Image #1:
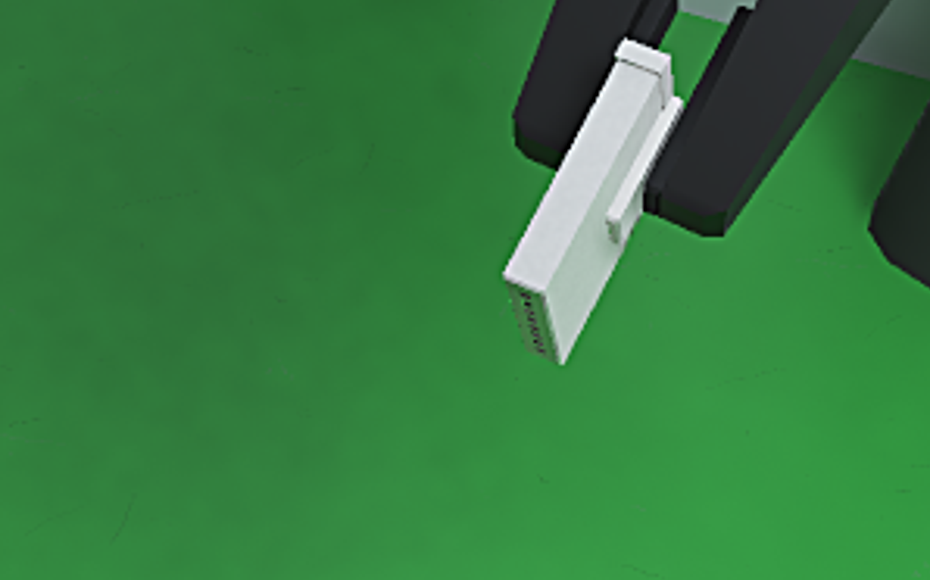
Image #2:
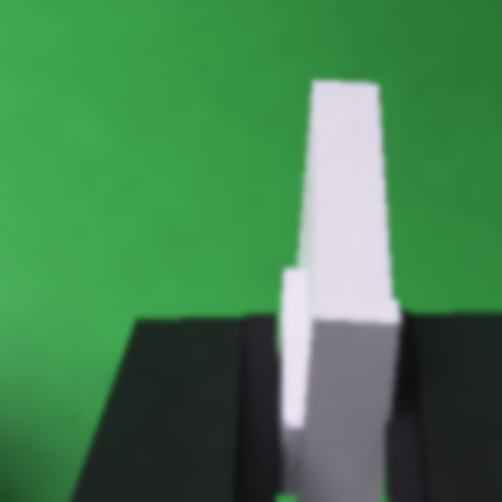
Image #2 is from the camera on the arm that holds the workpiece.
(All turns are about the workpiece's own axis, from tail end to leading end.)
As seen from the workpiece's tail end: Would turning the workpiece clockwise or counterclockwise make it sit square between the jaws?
Counterclockwise

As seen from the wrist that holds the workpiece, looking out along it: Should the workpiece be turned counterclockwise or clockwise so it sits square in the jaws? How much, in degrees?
Counterclockwise, 5°
